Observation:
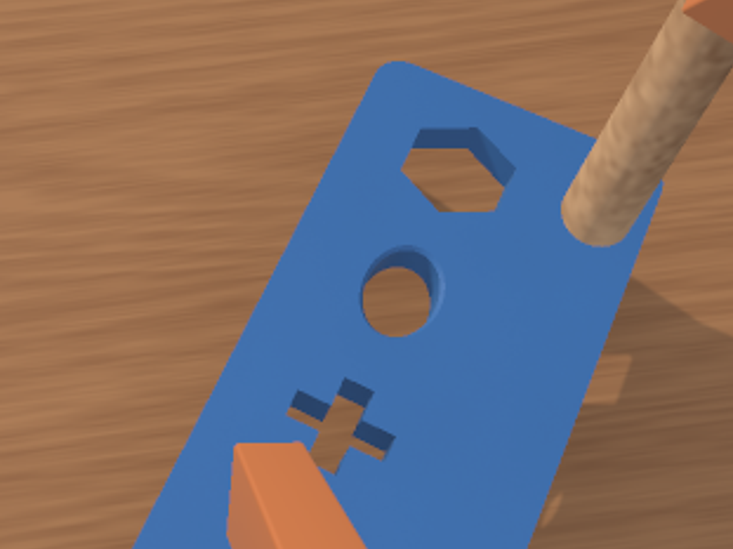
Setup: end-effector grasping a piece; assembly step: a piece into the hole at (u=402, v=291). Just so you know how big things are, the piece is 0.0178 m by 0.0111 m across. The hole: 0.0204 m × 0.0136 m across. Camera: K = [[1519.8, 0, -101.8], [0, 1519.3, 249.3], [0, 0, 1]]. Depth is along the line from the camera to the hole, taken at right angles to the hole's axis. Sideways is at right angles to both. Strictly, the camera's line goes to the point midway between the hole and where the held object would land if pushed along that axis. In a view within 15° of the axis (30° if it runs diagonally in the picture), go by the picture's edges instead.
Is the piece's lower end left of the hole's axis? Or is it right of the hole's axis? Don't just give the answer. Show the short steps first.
Tip at (596, 213), hole at (402, 291)
Gap along the axis ≈ 44.8 mm
Pushed straight in, it lands at (505, 338)
Its miss has a component of 111.8 px right
Scale that way ≈ 5.55 px/mm
Offset = 111.8 / 5.55 = 20.1 mm
Answer: right
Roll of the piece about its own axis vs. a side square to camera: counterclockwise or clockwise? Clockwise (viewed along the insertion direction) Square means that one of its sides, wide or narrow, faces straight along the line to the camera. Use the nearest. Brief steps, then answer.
Across its tip, its midline runs from (563, 198) to (630, 227)
Square to the camera, that would run from (564, 197) to (629, 229)
So it's rolled about 6° counterclockwise
Answer: counterclockwise
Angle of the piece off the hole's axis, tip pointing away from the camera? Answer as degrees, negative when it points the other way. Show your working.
If it were straight, the piece would be seen about 39° from end-on
It's seen about 56° from end-on
Its back end leans 56 - 39 = 17° farther from the camera, so its tip points closer to the camera
Answer: -17
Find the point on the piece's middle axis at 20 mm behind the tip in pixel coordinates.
(653, 118)
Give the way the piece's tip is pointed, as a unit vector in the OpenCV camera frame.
[-0.12, 0.71, 0.69]
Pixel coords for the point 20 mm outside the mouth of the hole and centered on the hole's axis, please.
(432, 237)
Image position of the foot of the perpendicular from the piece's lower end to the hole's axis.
(476, 161)
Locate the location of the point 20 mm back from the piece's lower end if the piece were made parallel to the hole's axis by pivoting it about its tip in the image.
(647, 143)
